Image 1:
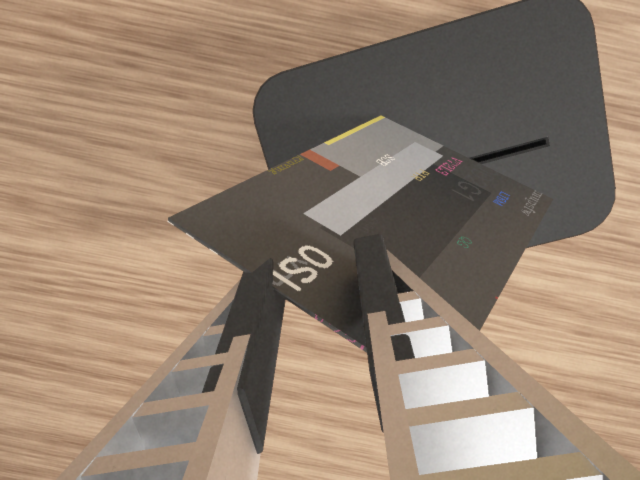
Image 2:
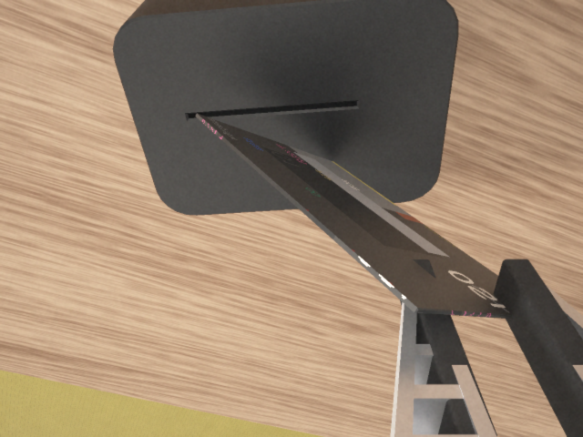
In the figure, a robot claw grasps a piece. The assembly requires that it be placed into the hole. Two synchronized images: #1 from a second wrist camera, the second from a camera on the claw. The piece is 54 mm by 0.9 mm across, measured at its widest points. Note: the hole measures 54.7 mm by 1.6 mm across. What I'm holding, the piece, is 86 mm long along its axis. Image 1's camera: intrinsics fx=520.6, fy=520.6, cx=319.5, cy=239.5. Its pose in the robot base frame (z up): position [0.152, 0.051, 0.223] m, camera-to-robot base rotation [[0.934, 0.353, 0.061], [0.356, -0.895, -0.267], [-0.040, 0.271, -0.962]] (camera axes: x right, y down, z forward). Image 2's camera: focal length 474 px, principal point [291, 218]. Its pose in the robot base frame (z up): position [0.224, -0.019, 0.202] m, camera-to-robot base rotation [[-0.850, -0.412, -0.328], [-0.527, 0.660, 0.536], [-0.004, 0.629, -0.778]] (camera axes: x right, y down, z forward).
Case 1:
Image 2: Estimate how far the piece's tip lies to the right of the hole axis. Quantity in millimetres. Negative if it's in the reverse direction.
1.0
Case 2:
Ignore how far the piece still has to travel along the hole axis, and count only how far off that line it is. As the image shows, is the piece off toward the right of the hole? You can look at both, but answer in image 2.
Yes
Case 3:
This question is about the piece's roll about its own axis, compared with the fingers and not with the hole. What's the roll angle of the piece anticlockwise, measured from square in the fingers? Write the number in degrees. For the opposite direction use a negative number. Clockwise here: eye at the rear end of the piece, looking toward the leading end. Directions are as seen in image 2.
-31
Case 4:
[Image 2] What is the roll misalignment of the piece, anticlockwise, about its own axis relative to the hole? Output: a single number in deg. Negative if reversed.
-36
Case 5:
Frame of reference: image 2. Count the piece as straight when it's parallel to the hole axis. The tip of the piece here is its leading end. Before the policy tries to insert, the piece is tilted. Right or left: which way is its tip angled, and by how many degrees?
Left, 30 degrees
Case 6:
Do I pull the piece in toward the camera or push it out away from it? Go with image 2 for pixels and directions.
Pull it in toward the camera, 4.4 mm.
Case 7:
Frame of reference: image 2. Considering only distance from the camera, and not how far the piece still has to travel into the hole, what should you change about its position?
Move it closer to the camera
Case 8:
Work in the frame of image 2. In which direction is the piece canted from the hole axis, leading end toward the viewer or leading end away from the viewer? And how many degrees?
Away, 8 degrees
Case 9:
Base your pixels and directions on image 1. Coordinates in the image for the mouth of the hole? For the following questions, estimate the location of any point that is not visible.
[456, 165]
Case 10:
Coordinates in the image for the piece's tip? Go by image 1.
[461, 156]
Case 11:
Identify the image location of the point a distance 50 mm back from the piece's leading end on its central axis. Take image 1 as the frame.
[386, 219]
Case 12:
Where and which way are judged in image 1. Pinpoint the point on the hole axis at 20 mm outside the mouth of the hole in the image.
[472, 175]
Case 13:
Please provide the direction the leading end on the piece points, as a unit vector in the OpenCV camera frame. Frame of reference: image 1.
[0.52, -0.39, 0.76]
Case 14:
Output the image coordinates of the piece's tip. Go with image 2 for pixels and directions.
[272, 141]
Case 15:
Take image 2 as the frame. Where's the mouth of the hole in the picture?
[271, 110]
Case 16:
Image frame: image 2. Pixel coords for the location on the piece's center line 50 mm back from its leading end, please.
[375, 219]
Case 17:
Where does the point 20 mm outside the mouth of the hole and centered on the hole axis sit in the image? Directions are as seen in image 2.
[269, 142]
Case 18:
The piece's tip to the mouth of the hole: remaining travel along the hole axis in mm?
11.6 mm
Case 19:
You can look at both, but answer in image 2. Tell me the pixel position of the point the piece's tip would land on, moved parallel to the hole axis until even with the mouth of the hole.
[273, 123]
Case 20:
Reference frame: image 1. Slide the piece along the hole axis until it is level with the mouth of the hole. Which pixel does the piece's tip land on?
[453, 151]
